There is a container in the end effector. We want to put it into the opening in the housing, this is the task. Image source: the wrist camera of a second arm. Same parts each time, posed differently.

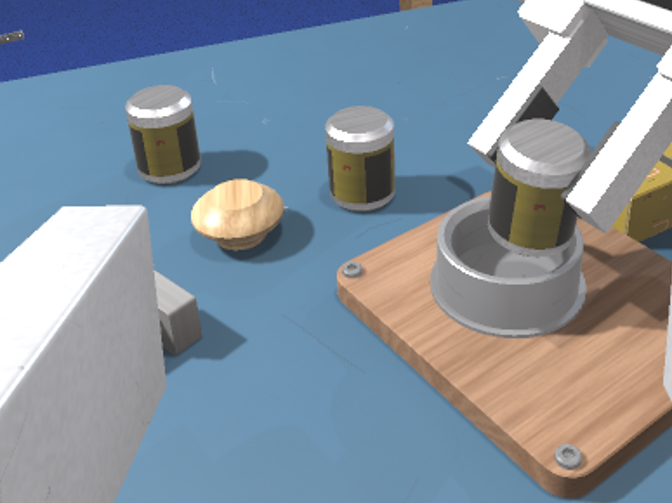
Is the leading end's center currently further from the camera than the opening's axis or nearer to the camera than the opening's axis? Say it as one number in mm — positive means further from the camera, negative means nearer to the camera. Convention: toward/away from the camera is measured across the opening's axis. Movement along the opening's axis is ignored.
-4
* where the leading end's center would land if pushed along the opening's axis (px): (528,245)

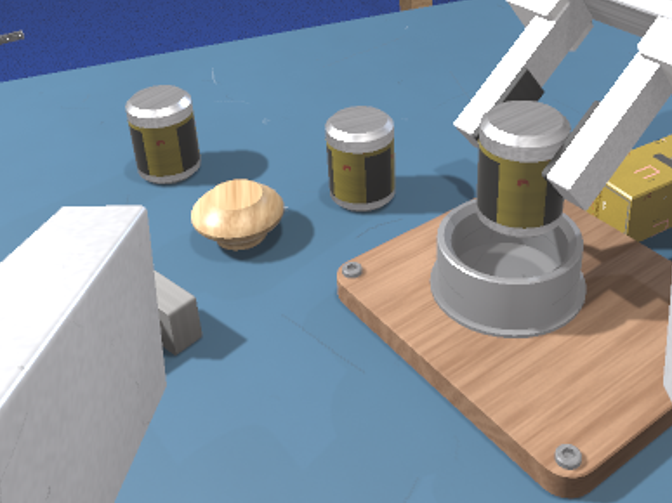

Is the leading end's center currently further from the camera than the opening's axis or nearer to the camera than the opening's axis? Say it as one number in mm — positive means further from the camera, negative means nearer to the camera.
-2
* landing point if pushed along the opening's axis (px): (517,239)

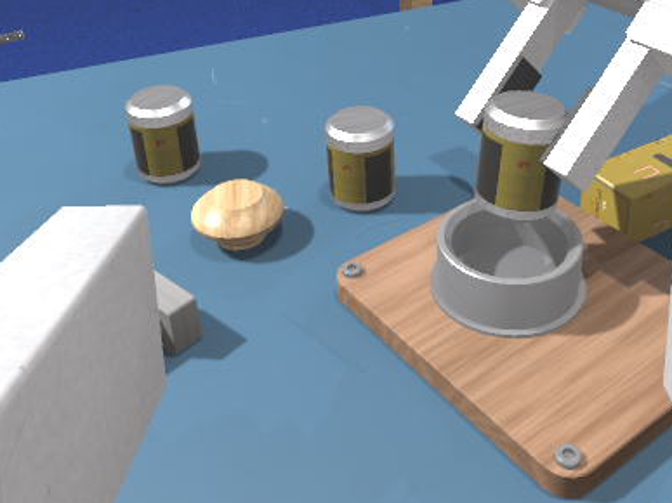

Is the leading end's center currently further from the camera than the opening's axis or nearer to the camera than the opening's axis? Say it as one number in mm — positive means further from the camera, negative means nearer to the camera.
7
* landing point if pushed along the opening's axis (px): (513,221)

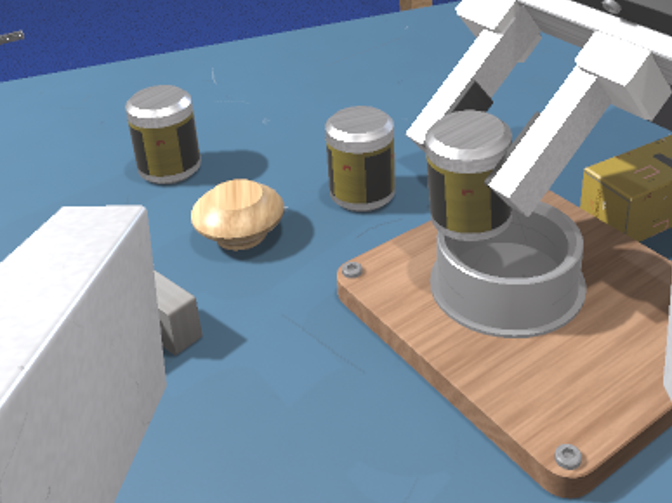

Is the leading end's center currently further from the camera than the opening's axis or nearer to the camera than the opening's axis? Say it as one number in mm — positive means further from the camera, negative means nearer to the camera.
5
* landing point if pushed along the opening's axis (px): (471,222)

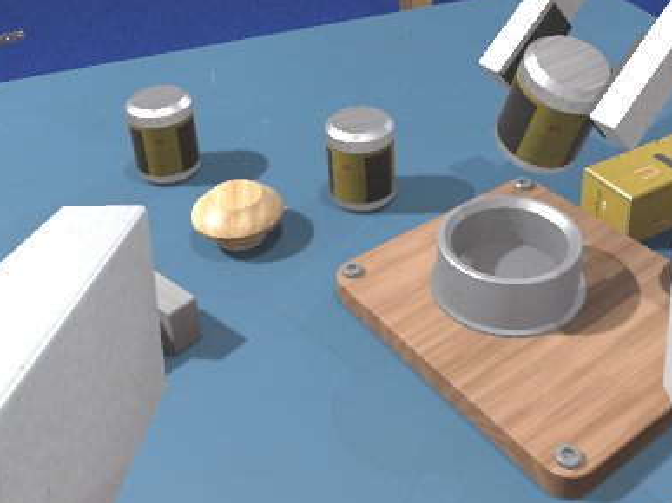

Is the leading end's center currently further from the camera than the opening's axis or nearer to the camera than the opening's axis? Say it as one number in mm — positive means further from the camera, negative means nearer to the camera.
5
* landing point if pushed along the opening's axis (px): (528,225)
